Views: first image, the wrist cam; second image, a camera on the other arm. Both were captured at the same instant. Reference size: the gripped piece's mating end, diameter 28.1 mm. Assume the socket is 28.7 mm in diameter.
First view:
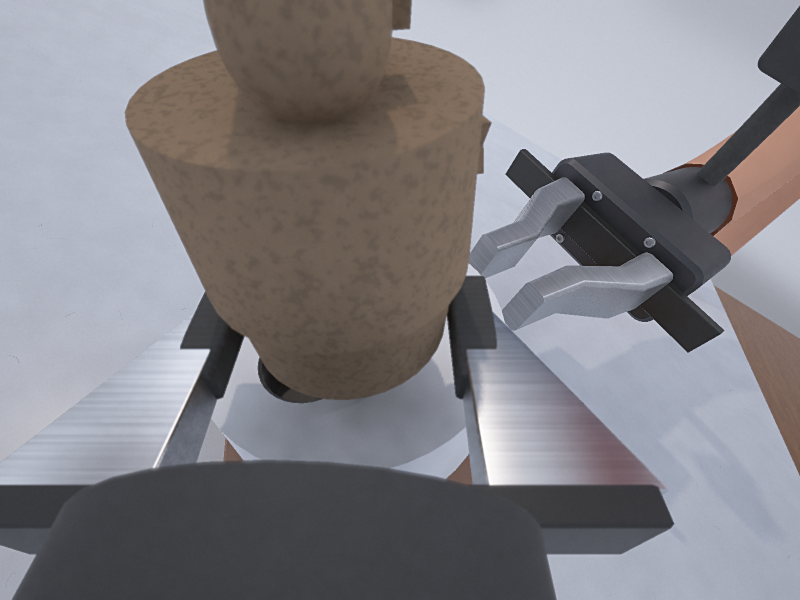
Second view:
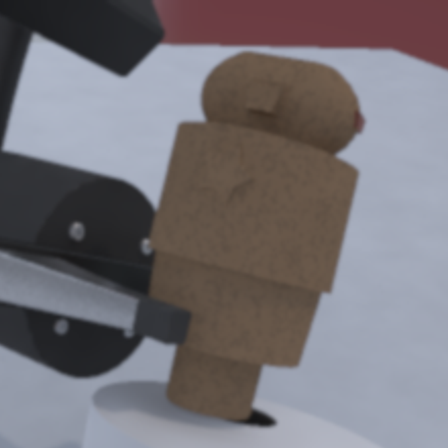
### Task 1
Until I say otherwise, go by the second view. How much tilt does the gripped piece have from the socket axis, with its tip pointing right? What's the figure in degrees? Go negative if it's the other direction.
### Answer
0
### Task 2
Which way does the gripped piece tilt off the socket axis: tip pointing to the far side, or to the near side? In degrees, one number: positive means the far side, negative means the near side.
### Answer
-1
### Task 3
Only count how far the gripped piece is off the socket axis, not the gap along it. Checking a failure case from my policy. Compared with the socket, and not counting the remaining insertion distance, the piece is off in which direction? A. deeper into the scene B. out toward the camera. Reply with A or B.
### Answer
B
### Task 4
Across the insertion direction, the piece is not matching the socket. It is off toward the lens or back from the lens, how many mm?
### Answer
Toward the lens, 12.6 mm.
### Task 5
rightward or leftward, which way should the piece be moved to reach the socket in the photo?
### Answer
rightward
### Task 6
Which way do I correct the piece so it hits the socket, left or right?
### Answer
right
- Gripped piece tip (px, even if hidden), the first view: [358, 356]
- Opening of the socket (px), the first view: [308, 357]
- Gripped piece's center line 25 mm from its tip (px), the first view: [348, 301]
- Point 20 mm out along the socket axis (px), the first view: [296, 315]
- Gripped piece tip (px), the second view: [207, 406]
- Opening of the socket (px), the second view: [234, 411]
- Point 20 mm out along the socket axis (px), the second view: [249, 354]
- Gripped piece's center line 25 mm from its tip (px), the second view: [226, 329]
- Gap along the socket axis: 2.4 mm
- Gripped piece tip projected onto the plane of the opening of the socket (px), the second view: [205, 413]
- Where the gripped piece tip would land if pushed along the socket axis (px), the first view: [358, 360]
